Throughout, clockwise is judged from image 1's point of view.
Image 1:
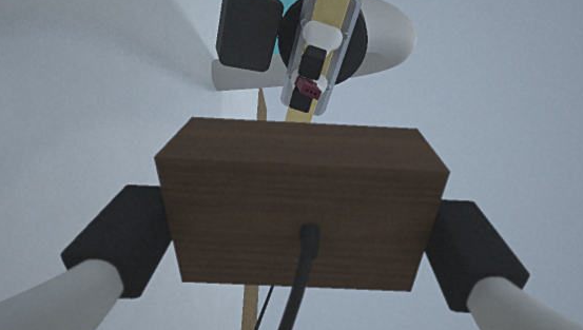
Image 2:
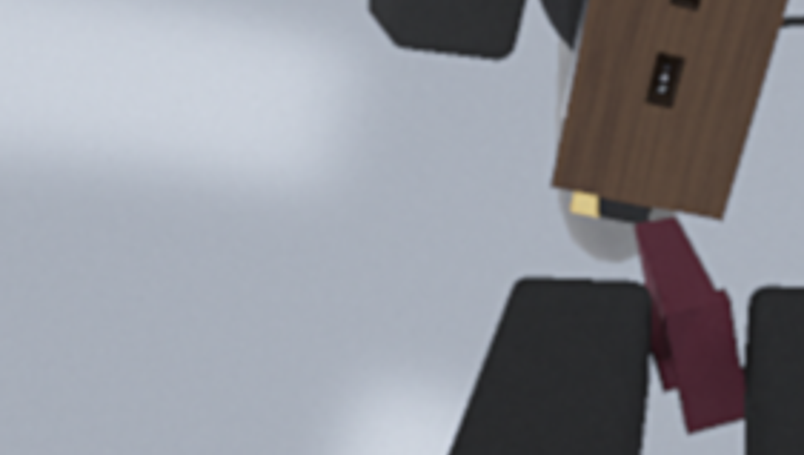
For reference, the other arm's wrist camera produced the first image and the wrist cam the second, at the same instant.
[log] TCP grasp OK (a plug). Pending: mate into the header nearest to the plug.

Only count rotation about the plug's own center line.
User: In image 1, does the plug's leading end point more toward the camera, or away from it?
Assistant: toward
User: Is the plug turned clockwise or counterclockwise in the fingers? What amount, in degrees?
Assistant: 11° clockwise
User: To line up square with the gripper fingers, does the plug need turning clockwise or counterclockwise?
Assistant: counterclockwise
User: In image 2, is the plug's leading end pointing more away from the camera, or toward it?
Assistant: away
